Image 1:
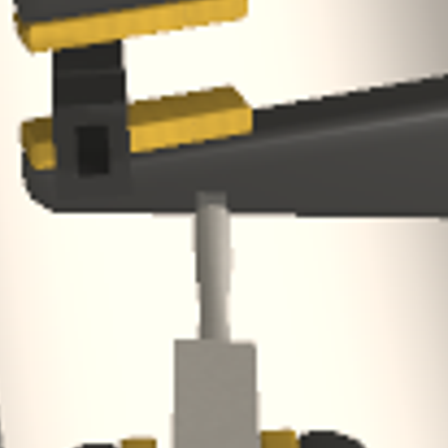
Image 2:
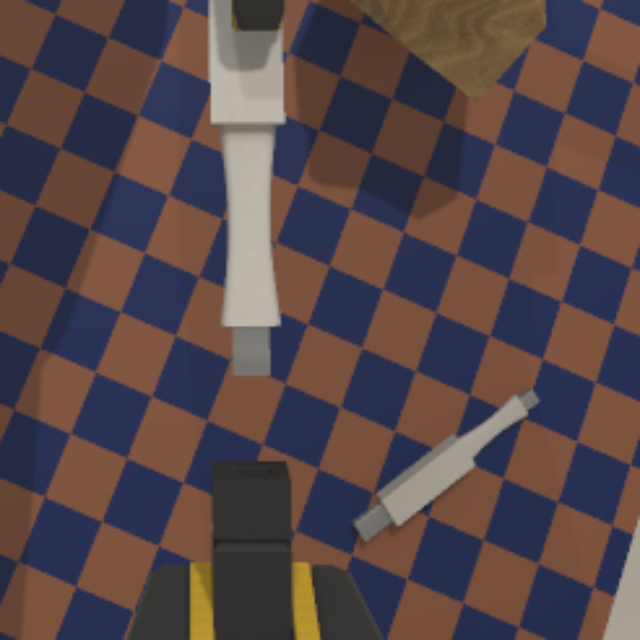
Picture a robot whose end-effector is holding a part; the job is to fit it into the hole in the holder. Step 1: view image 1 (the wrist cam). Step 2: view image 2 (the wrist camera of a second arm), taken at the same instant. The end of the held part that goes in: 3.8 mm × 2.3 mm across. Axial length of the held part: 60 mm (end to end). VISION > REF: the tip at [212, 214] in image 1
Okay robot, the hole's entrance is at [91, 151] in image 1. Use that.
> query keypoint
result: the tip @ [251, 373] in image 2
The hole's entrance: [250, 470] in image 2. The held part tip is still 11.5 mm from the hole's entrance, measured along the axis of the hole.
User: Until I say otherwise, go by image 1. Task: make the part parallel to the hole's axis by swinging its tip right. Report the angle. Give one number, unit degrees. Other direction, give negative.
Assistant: -4.0
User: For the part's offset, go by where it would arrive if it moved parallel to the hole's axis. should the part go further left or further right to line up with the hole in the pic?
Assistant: further left
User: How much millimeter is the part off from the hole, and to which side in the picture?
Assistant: 9.6 mm to the right
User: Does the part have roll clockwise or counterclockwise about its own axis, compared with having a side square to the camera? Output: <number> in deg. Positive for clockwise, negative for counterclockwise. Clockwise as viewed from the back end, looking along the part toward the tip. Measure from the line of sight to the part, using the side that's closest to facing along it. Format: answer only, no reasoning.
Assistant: 0.2
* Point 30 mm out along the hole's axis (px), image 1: [100, 348]
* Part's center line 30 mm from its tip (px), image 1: [216, 442]
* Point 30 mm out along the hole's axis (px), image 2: [247, 178]
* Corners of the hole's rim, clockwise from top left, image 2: [230, 466], [269, 466], [271, 474], [230, 474]
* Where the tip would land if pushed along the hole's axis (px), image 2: [253, 497]
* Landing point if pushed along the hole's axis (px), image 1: [202, 147]
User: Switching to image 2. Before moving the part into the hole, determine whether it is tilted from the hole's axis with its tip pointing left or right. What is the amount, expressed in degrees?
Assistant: Right, 0.5 degrees
